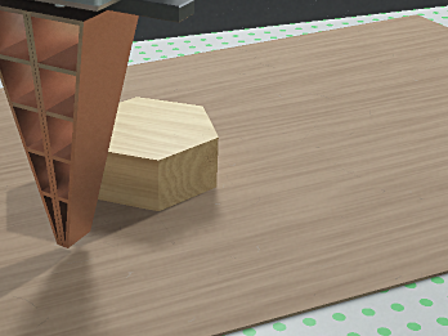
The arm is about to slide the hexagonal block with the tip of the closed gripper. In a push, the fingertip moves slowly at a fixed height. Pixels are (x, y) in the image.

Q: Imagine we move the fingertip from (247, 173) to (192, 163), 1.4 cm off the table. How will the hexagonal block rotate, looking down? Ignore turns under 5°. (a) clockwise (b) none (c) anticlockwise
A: b

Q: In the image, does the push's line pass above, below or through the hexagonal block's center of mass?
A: Through it

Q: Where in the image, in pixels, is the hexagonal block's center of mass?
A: (147, 150)

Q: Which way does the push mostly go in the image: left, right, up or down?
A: left
